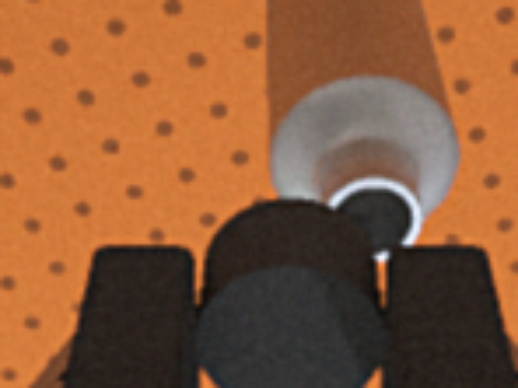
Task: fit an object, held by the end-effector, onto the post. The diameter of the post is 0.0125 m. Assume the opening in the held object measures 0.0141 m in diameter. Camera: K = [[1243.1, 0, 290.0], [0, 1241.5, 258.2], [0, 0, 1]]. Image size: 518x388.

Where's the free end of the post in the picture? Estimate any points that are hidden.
(372, 221)
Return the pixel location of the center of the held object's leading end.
(290, 270)
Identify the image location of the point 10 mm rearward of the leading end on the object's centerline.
(290, 328)
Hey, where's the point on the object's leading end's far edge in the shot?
(298, 338)
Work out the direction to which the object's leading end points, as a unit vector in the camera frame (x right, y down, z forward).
[0.00, -0.57, 0.82]
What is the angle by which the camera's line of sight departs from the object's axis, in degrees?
35°
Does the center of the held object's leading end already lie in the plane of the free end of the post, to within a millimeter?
No
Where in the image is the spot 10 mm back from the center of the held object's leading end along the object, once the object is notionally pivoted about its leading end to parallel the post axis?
(292, 329)
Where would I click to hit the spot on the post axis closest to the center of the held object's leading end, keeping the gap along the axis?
(387, 328)
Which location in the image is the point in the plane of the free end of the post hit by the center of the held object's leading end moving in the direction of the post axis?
(286, 166)
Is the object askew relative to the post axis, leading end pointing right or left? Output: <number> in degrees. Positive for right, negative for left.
1
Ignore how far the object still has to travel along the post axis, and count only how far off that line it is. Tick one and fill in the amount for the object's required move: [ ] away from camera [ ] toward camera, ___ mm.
Away from camera, 9.0 mm
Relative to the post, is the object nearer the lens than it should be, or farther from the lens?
Nearer
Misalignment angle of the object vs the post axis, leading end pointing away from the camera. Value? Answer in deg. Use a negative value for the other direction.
1
